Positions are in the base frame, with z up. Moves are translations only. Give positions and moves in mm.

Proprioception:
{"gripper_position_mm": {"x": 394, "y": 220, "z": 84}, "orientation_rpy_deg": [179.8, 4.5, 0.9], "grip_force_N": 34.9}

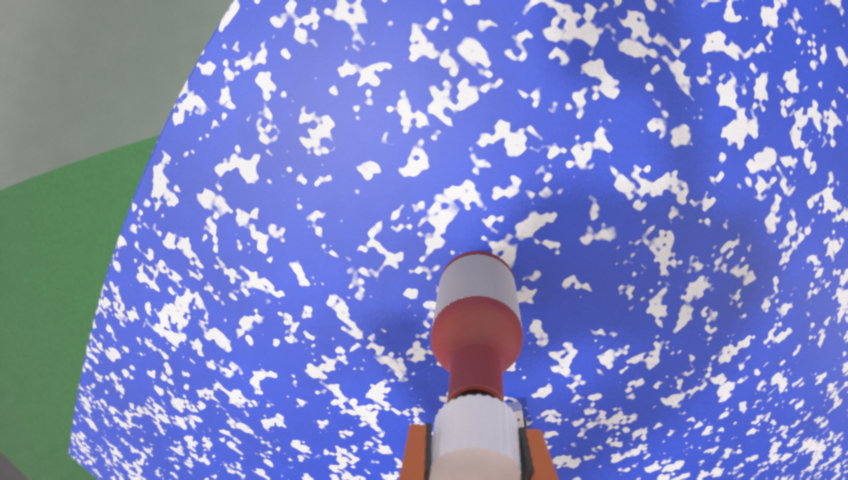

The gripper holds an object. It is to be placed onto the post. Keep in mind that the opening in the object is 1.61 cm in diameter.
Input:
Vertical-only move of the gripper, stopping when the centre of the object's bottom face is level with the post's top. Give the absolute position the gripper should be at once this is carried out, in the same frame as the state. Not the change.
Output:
{"x": 394, "y": 220, "z": 77}
